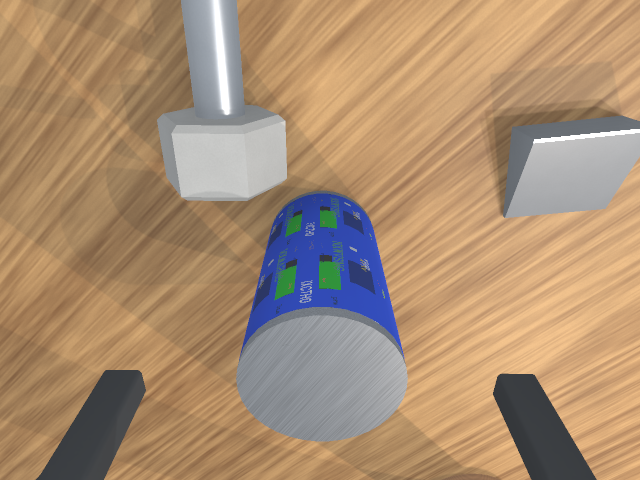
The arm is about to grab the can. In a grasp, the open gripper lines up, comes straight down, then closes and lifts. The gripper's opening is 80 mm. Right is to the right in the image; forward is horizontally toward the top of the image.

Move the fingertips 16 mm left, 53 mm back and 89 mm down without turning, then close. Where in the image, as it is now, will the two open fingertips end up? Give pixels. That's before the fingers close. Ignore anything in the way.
(202, 320) and (371, 322)

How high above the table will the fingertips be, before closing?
82 mm

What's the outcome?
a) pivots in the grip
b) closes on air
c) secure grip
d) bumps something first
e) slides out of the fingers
d

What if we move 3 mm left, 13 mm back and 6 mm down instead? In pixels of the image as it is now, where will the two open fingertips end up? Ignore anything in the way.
(153, 399) and (465, 402)

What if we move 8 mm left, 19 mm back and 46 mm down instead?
(182, 318) and (414, 320)

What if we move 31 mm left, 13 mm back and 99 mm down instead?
(163, 236) and (341, 238)

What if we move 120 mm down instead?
(237, 191) and (404, 192)

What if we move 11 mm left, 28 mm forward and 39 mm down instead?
(139, 202) and (425, 204)
